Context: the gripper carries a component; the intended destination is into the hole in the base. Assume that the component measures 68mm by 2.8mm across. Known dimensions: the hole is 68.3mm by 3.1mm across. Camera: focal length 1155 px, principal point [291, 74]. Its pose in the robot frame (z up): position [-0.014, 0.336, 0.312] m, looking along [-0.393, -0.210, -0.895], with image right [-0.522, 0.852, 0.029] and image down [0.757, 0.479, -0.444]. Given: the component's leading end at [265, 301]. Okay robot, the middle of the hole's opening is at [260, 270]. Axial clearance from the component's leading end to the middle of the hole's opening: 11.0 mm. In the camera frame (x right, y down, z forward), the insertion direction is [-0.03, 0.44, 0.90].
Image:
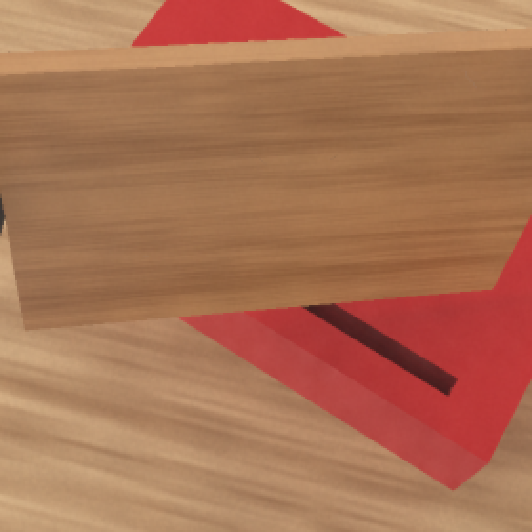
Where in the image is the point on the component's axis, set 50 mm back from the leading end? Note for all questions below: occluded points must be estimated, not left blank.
[305, 94]
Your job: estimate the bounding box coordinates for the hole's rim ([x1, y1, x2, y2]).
[76, 154, 458, 396]
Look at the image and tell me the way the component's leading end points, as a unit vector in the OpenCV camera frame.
[-0.11, 0.61, 0.78]
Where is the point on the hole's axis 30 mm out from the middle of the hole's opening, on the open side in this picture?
[261, 204]
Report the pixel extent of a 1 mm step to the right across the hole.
6.4
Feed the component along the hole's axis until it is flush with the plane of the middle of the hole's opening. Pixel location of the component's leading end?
[264, 320]
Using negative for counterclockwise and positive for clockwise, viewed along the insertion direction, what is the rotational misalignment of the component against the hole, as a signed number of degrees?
-39°
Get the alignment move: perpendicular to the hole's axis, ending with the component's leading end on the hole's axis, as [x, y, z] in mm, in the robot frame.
[-6.3, -4.8, 0.0]
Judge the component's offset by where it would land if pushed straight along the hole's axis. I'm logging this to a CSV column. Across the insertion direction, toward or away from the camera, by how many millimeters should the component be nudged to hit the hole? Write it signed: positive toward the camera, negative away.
-7.9
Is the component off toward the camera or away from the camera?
toward the camera
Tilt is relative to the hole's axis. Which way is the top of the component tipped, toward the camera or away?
away
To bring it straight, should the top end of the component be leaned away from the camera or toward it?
Lean it 12 degrees toward the camera.
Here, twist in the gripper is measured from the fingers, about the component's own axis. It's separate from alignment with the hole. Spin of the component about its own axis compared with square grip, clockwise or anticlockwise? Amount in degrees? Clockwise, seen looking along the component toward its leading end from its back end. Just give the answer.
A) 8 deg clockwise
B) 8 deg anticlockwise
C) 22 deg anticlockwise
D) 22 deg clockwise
B
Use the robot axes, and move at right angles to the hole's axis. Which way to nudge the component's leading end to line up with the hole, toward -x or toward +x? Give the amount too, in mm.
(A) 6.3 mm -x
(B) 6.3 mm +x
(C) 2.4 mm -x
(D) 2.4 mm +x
A
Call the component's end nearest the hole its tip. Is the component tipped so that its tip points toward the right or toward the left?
Its tip points toward the left.
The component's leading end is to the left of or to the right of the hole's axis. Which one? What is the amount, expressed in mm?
Right, 0.9 mm
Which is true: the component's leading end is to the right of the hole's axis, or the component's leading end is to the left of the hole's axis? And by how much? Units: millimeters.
Right, 0.9 mm
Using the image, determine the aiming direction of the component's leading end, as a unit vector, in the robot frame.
[0.21, 0.04, -0.98]
